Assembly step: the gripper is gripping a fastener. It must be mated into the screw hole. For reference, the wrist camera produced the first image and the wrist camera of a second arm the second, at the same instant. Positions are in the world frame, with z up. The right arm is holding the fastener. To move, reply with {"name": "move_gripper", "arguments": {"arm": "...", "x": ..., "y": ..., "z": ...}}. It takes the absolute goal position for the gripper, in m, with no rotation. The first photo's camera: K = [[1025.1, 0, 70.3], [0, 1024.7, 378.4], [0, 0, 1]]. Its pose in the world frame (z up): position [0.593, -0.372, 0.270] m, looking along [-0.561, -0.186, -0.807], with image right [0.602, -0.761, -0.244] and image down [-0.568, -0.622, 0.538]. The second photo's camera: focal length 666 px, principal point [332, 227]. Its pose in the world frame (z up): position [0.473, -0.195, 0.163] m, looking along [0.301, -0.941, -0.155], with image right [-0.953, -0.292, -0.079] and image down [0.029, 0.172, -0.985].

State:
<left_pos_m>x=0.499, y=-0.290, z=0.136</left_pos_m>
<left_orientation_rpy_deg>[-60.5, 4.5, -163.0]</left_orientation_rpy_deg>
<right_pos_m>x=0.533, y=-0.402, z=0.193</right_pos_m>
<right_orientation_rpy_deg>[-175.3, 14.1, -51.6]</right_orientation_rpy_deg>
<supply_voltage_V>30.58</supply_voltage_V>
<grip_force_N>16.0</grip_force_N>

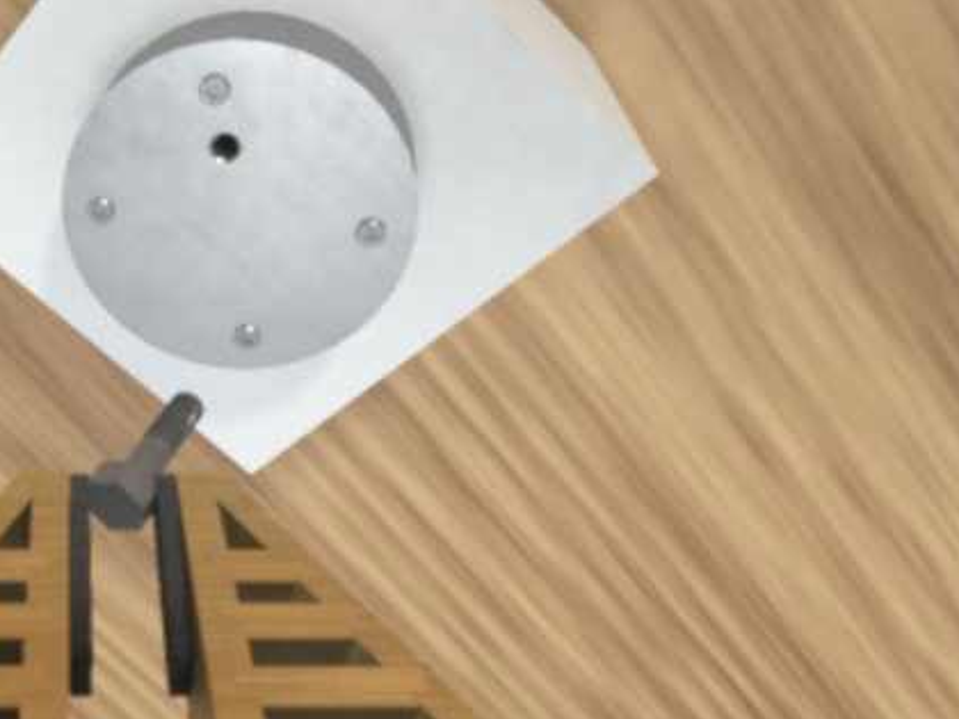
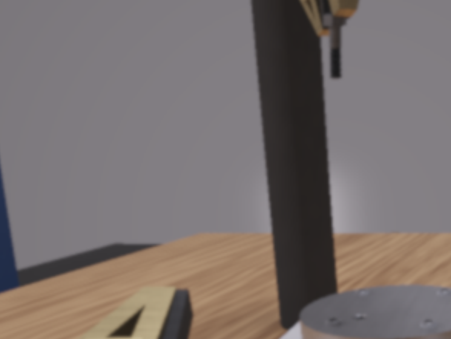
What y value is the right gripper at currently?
-0.402 m
